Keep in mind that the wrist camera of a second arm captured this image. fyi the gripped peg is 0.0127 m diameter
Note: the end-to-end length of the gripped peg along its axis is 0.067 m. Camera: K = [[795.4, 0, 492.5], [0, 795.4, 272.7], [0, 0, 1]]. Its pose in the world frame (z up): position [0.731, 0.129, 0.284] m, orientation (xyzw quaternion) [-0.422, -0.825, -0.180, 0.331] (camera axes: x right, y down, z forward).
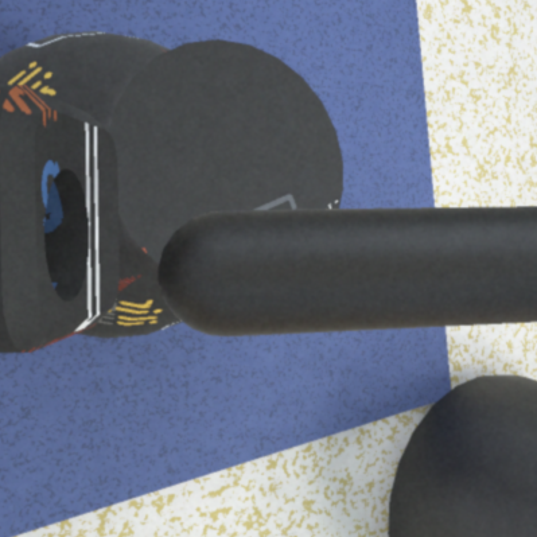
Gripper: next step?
Move the gripped peg 3.9 mm up in the image and 2.5 mm farther from the camera. Then push it straight in.

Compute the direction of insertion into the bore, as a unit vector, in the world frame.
[0.49, -0.68, -0.55]

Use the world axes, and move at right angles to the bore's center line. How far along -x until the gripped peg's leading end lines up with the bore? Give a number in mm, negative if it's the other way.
4.0
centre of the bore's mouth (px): (68, 235)
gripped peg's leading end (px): (160, 275)
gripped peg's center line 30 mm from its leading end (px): (460, 266)
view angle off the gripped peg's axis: 80 degrees
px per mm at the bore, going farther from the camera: 3.4
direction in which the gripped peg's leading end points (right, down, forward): [-0.98, 0.03, -0.21]
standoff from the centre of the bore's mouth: 9.1 mm
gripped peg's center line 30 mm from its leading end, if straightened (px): (461, 276)
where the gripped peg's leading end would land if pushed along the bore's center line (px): (60, 275)
